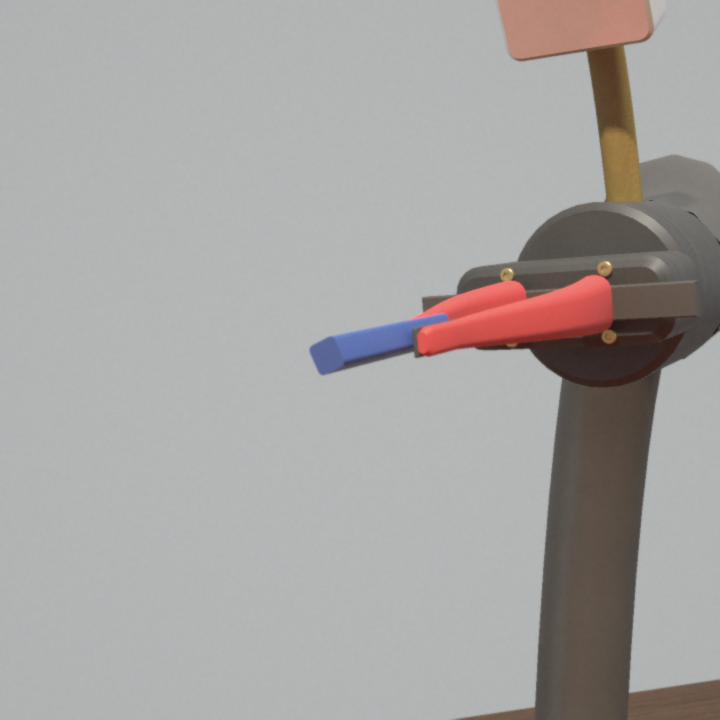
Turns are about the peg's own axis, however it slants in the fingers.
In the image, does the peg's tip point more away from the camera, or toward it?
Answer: Toward

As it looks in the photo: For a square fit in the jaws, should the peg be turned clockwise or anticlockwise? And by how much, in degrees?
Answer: Clockwise, 22°

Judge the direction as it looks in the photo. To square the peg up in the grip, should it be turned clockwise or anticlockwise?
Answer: Clockwise

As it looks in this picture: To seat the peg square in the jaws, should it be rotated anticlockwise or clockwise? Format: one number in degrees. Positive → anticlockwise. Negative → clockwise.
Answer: -22
